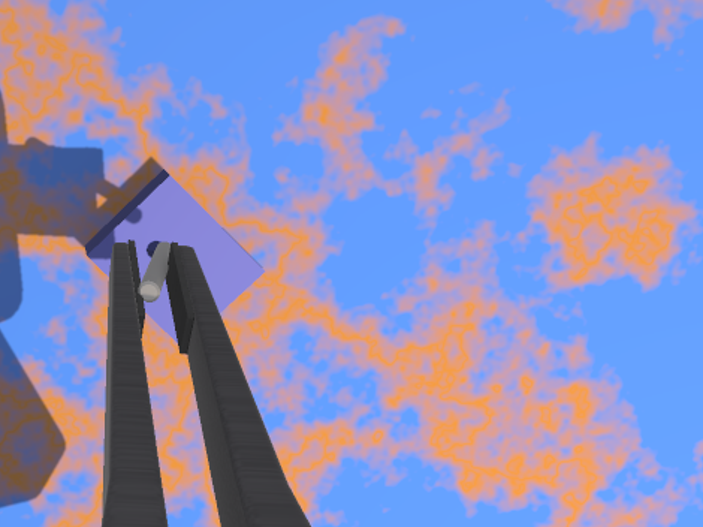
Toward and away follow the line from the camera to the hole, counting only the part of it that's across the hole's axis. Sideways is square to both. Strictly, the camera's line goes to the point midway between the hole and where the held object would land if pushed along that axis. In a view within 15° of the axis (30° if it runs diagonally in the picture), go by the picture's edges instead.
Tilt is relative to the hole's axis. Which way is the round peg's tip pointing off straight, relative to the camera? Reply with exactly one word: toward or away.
away
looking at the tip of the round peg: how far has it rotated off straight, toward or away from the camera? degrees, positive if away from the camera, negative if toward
+9°
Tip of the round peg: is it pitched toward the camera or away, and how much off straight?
Away, 9°
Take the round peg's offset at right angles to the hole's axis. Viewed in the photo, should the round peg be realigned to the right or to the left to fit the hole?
Left
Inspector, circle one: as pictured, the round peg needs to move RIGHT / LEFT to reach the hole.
Left
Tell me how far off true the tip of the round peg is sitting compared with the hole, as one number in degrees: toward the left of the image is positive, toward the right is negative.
-11°
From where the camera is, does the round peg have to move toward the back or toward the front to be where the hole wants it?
back
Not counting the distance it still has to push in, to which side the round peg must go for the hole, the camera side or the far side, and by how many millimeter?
To the far side, 3.6 mm.
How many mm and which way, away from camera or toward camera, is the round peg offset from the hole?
3.6 mm toward the camera.
